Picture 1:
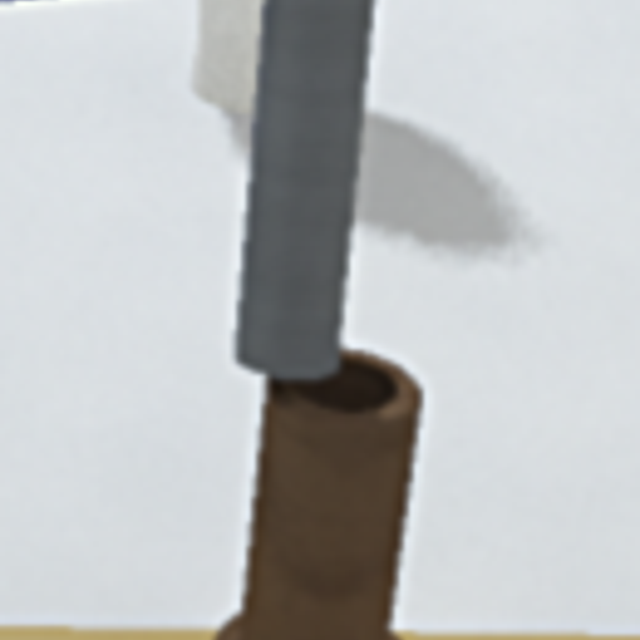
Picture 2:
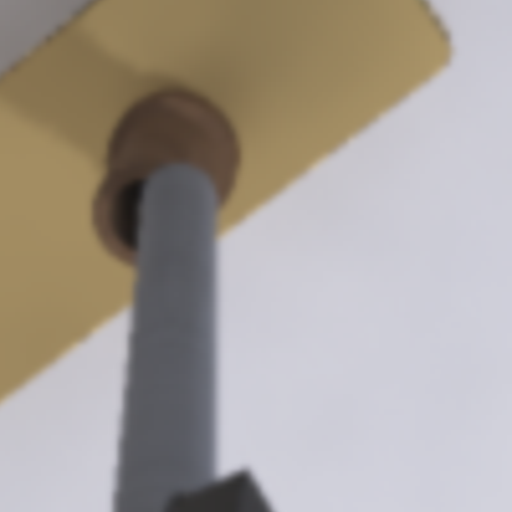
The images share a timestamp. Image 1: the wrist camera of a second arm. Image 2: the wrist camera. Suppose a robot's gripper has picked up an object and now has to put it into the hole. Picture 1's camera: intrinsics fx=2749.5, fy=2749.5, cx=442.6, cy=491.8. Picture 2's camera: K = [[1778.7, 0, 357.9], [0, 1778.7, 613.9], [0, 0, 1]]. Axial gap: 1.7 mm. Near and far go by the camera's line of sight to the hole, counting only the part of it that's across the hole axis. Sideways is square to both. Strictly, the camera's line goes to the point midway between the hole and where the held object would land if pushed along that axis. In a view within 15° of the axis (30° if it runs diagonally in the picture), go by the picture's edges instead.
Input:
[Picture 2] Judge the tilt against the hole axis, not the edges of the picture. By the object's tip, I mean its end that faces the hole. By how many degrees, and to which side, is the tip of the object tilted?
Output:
7.3° to the left

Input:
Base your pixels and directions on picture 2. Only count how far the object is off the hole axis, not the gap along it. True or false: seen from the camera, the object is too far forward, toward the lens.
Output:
True

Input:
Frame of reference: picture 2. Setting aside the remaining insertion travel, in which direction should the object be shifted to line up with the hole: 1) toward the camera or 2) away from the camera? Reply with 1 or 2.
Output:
2

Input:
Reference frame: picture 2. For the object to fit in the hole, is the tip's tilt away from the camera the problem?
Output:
No

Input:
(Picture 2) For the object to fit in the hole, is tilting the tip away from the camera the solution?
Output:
Yes

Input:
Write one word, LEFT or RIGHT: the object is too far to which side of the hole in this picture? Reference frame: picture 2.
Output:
RIGHT
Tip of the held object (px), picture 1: (286, 359)
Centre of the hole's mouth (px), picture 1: (344, 384)
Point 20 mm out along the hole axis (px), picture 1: (373, 148)
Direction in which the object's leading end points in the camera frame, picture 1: [-0.11, 0.91, 0.40]
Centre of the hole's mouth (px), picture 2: (146, 216)
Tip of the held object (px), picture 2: (179, 199)
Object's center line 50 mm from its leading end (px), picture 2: (169, 408)
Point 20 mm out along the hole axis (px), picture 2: (122, 266)
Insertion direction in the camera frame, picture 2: [0.02, -0.45, 0.89]
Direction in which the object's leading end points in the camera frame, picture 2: [-0.07, -0.55, 0.83]
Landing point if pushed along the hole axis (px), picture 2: (181, 195)
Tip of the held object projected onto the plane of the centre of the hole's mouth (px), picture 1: (284, 379)

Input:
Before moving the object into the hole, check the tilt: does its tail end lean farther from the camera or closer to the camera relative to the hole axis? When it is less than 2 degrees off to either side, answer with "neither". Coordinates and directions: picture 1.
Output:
Farther

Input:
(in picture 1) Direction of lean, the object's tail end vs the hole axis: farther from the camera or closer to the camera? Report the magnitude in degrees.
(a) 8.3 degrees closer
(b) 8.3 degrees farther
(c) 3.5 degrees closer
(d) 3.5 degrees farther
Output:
b
